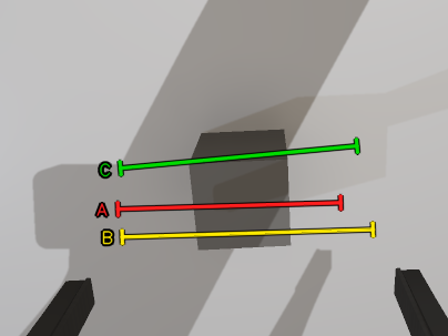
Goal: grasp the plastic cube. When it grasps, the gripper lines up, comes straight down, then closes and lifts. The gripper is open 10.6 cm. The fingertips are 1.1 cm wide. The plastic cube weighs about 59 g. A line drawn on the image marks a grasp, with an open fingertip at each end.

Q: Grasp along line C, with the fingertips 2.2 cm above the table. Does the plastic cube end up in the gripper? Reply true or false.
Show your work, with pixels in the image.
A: Open fingertips: [120, 168] and [356, 145]
Way in: clear.
The fingers overlap it by 1.9 cm from their tips.
Width at the pads: 4.0 cm
Once gripped, the pads press on it head-on.
Weight: about 59 g
Center of mass: [243, 186], 1.7 cm horizontally from the middle of where it's gripped
The pads can hold that.
Answer: true
